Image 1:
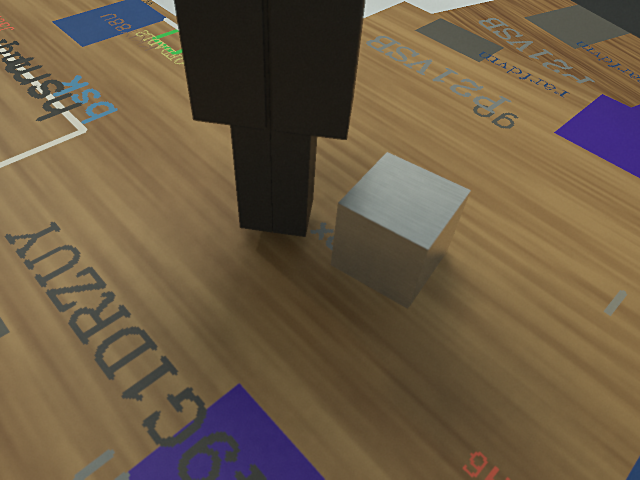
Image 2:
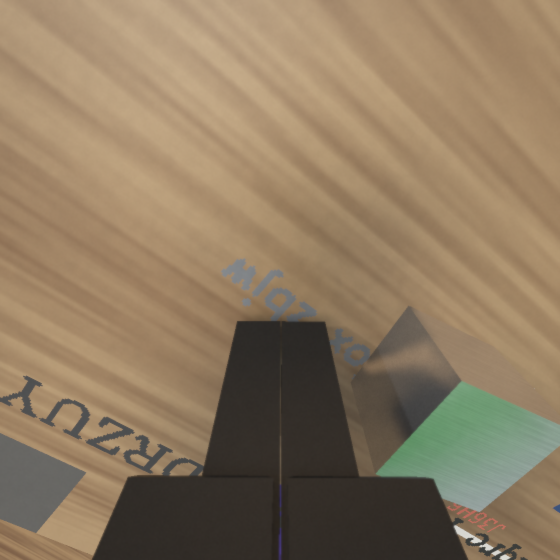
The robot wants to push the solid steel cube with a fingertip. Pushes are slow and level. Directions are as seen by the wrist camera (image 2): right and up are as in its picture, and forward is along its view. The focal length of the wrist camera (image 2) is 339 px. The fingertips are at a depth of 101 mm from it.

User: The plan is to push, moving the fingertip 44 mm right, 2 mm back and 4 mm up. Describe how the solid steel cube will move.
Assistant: It slides, and turns clockwise by about 20° (seen from above).

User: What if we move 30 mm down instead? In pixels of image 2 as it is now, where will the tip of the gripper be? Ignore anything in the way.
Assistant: (280, 450)

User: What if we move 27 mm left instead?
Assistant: (190, 349)

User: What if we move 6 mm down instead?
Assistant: (280, 370)
